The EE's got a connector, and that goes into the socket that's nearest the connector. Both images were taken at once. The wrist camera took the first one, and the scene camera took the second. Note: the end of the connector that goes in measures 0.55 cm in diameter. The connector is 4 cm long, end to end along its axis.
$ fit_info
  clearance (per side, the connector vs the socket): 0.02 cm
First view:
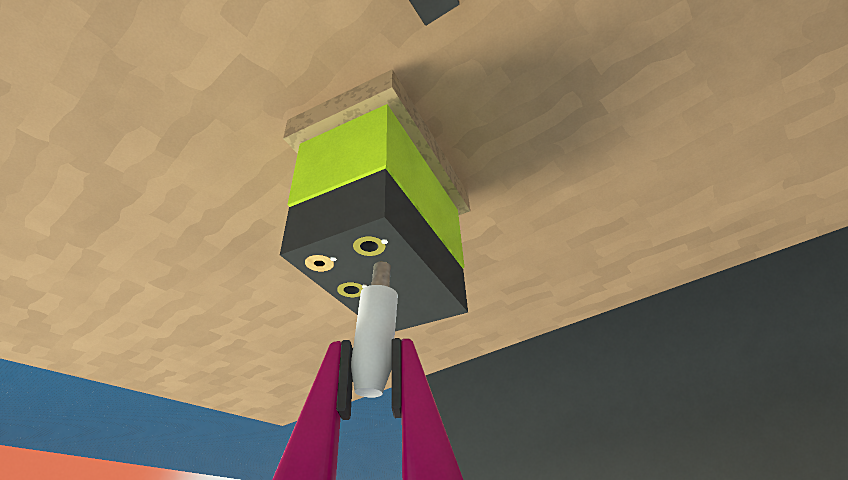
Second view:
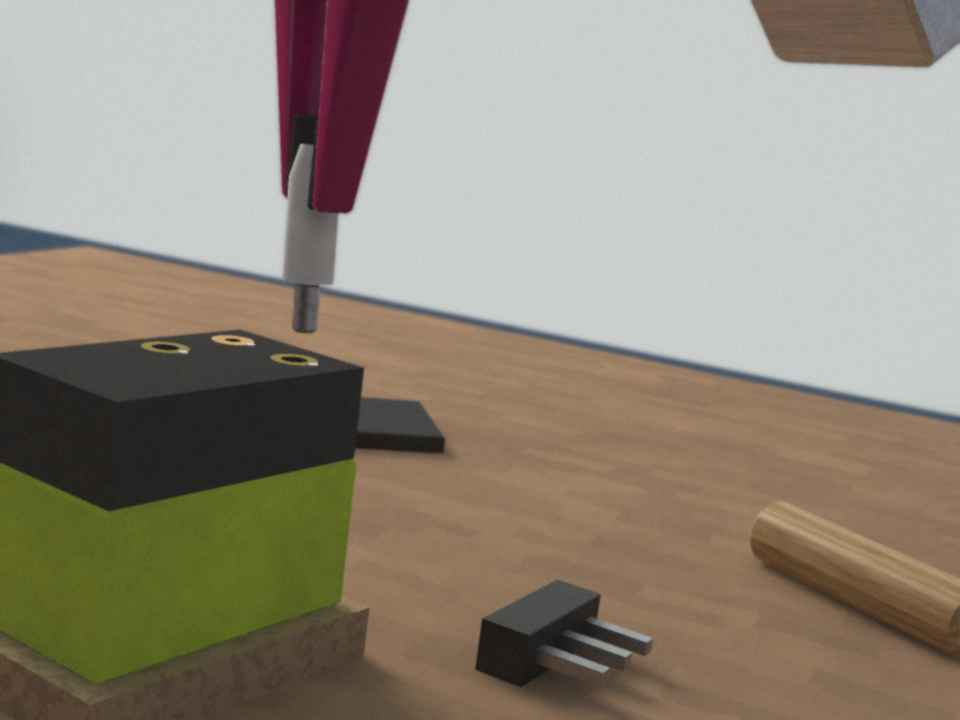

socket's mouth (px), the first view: x=369, y=246
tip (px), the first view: x=382, y=264
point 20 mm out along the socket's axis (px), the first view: x=366, y=299
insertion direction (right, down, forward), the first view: [-0.03, -0.78, 0.63]
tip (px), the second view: x=304, y=332
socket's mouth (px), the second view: x=294, y=359
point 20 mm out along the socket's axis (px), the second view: x=303, y=271
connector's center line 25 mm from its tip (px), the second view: x=312, y=217
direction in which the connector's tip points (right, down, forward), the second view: [-0.09, 0.99, 0.14]
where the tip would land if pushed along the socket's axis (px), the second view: x=300, y=364
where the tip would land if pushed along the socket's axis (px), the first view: x=383, y=246
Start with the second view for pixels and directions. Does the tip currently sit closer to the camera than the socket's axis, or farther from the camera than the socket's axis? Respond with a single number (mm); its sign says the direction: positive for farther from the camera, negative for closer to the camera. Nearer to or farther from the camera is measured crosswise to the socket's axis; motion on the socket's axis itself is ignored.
-4.2
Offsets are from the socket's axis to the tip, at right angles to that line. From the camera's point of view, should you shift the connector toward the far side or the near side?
The far side
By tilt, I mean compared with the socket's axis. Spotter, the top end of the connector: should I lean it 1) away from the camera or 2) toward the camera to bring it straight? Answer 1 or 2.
2
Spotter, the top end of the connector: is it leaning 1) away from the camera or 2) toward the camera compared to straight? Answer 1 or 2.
1
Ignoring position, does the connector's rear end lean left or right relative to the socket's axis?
left
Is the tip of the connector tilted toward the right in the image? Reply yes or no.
yes
